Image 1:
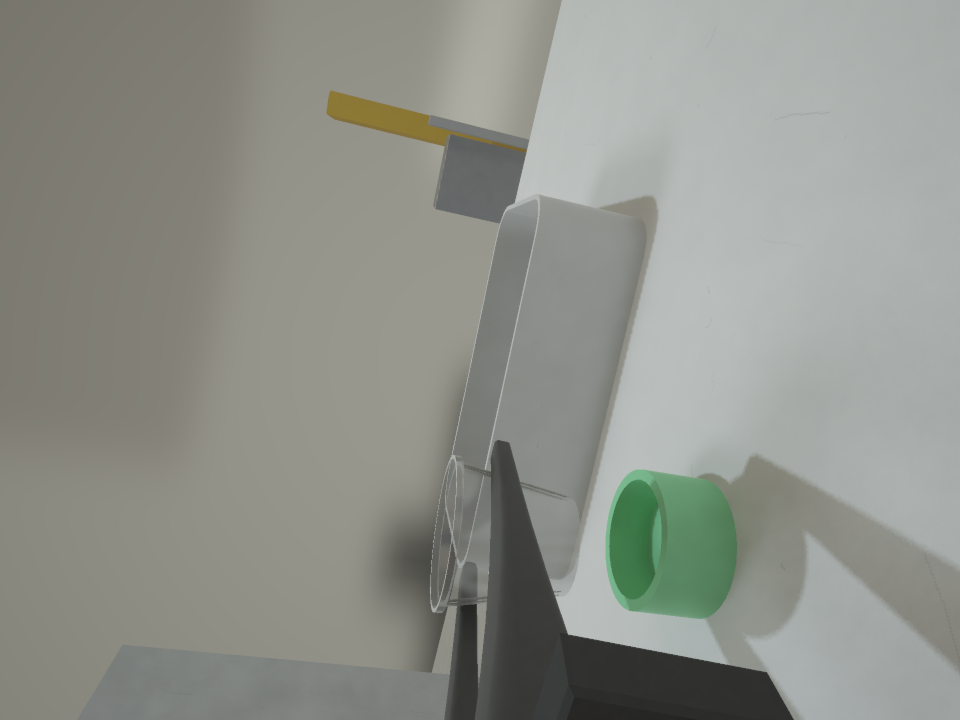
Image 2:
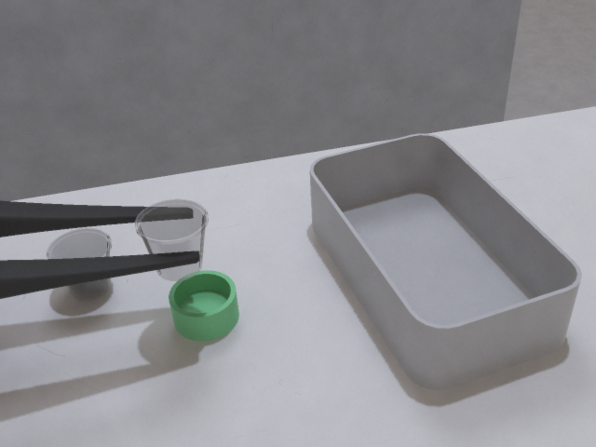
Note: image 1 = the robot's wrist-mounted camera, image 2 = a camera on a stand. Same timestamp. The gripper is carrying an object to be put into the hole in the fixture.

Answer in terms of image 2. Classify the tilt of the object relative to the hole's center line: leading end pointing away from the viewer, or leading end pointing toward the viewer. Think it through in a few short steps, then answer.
If it were straight, the object would be seen about 50° from end-on
It's seen about 52° from end-on
Its back end leans 52 - 50 = 2° away from the viewer, so its leading end points toward the viewer
Answer: toward

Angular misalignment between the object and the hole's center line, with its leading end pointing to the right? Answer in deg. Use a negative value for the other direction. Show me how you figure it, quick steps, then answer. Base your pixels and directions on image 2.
Leading end at (179, 266)
30 mm back along its center line: (172, 226)
If it were straight, that would be at (171, 227)
The difference has a component of 1.2 px to the right
At about 1.75 px/mm, that's 1.2 / 1.75 = 0.7 mm
Its back end leans asin(0.7 / 30) = 1° that way, so its leading end points to the left
Answer: -1

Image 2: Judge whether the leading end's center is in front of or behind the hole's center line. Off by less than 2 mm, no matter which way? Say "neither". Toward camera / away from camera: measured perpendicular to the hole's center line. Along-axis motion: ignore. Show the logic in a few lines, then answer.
Image 2: leading end at (179, 266), hole at (202, 292)
Image 1: leading end at (564, 545), hole at (633, 537)
Let g be the gap along the axis, d the offset away from image 2's camera, and s the offset to the right in image 2
s ≈ -10.8 mm
In image 2 it looks 18.2 mm out along the axis: 0.74 g + 0.68 d + 0.01 s = 18.2
In image 1 it looks 4.6 mm across the axis (down is positive): 0.87 d - 0.48 s = 4.6
Solving: g = 25.4 mm, d = -0.7 mm
Answer: neither
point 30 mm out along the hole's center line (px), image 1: (541, 525)
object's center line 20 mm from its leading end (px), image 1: (496, 537)
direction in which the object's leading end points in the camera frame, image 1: [0.98, 0.16, 0.14]
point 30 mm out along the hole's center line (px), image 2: (196, 256)
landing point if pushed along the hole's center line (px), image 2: (185, 296)
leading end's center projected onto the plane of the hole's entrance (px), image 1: (646, 556)

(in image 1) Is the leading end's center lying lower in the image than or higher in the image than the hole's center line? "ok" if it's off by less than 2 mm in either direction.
lower
